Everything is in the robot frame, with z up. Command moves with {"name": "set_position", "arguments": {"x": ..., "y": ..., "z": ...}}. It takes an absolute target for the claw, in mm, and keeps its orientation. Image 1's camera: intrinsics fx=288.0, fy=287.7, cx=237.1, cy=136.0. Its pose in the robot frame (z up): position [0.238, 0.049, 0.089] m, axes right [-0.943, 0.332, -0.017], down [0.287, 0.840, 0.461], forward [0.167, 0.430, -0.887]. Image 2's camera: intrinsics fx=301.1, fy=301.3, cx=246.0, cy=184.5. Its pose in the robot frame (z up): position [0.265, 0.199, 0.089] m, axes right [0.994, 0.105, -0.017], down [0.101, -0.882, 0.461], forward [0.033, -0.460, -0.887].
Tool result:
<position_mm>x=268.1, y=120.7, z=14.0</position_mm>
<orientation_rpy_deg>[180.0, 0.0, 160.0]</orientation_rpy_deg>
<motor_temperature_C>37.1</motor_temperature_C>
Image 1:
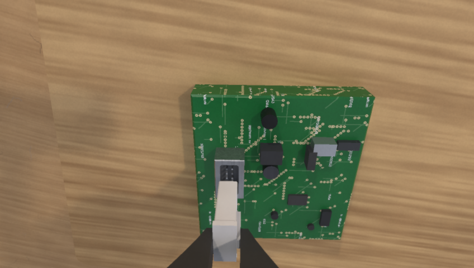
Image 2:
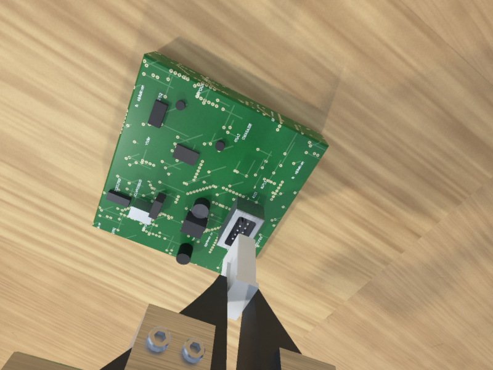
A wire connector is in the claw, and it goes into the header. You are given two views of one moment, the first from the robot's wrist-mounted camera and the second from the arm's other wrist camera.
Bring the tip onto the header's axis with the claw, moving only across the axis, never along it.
{"name": "set_position", "arguments": {"x": 268.1, "y": 120.7, "z": 14.0}}
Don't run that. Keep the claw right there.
{"name": "set_position", "arguments": {"x": 268.1, "y": 120.7, "z": 14.0}}
